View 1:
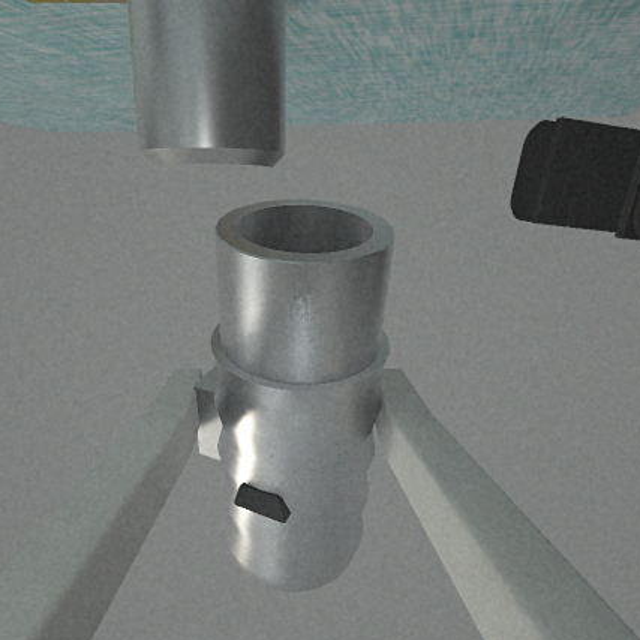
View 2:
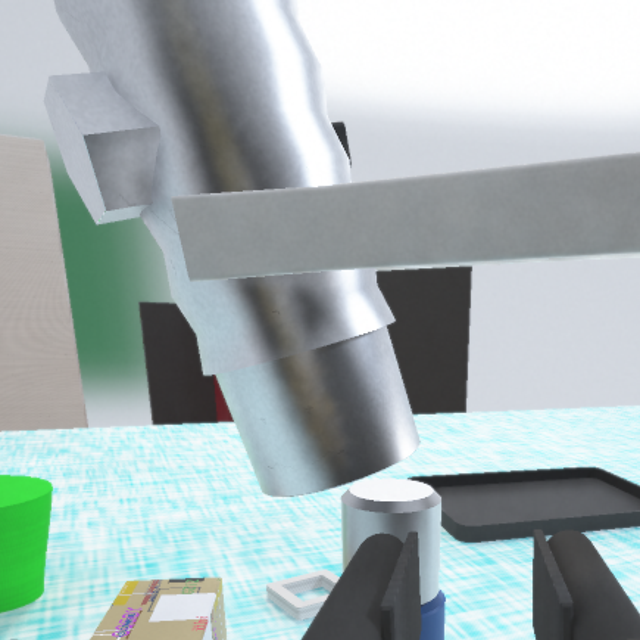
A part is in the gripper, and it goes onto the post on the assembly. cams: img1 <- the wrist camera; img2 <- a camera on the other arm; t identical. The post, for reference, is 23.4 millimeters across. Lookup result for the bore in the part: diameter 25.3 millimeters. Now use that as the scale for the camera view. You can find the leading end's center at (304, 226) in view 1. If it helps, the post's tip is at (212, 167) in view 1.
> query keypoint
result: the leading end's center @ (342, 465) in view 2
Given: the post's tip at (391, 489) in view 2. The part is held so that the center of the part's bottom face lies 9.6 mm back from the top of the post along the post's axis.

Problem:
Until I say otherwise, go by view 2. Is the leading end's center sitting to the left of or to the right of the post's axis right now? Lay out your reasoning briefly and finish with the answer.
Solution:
Leading end at (342, 465), post at (391, 489)
Gap along the axis ≈ 9.6 mm
Pushed straight on, it lands at (343, 510)
Its miss has a component of 48.5 px to the left
Scale that way ≈ 4.59 px/mm
Offset = 48.5 / 4.59 = 10.6 mm
Final answer: left

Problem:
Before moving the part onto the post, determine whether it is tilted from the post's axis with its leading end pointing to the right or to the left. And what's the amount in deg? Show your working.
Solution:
Leading end at (342, 465)
50 mm back along its center line: (250, 199)
If it were straight, that would be at (336, 191)
The difference has a component of 86.6 px to the left
At about 5.82 px/mm, that's 86.6 / 5.82 = 14.9 mm
Its back end leans asin(14.9 / 50) = 17° that way, so its leading end points to the right
Final answer: right, 17°

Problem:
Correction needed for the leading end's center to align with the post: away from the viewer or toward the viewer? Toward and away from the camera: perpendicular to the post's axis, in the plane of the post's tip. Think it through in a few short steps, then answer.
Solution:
View 2: leading end at (342, 465), post at (391, 489)
View 1: leading end at (304, 226), post at (212, 167)
Let g be the gap along the axis, d the offset away from view 2's camera, and s the offset to the right in view 2
s ≈ -10.6 mm
In view 2 it looks 4.8 mm out along the axis: 0.96 g + 0.27 d + 0.01 s = 4.8
In view 1 it looks 16.6 mm across the axis (right is positive): -1.0 d - 0.07 s = 16.6
Solving: g = 9.6 mm, d = -15.9 mm
Final answer: away

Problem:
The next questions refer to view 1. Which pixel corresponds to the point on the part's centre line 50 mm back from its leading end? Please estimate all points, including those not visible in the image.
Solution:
(296, 433)

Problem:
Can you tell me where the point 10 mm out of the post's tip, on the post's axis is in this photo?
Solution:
(214, 231)

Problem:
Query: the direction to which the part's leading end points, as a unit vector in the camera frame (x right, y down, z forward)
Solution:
[0.02, -0.82, -0.57]

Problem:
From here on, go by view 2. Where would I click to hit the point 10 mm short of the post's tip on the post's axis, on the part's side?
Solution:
(391, 447)

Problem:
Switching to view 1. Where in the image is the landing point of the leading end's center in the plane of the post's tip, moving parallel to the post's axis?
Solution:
(305, 171)

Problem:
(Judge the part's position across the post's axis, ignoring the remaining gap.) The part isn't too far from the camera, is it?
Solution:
Yes, it is.

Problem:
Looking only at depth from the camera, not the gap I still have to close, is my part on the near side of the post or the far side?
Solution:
It's on the far side.
